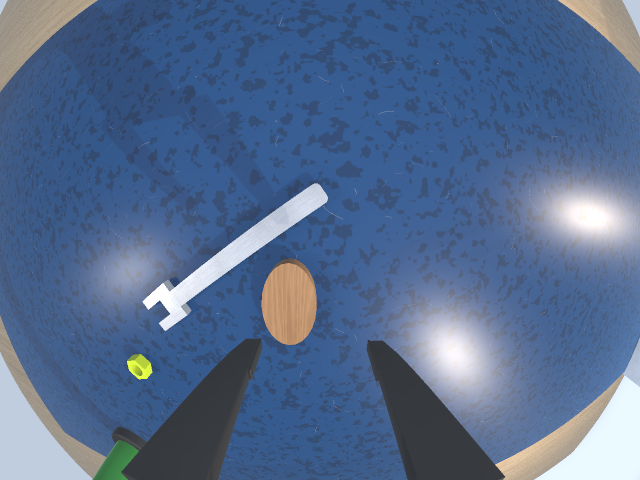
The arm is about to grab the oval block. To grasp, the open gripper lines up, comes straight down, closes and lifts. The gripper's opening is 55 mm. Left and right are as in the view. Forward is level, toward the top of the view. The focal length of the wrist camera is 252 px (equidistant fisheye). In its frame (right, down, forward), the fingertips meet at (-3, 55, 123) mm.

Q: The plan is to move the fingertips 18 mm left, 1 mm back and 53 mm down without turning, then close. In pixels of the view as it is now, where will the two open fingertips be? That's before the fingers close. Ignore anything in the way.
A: (251, 301) and (328, 304)

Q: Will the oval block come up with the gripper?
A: No

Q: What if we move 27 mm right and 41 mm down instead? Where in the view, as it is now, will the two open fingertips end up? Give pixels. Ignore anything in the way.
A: (314, 309) and (395, 308)

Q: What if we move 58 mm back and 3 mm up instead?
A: (271, 416) and (359, 417)

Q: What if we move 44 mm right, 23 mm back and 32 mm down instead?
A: (339, 345) and (416, 341)

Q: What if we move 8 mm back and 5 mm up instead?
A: (261, 360) and (367, 361)

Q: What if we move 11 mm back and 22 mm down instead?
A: (270, 338) and (359, 339)

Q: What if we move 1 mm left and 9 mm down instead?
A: (263, 333) and (362, 335)

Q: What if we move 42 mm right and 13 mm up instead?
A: (345, 359) and (449, 350)

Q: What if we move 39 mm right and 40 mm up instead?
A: (343, 401) and (467, 384)
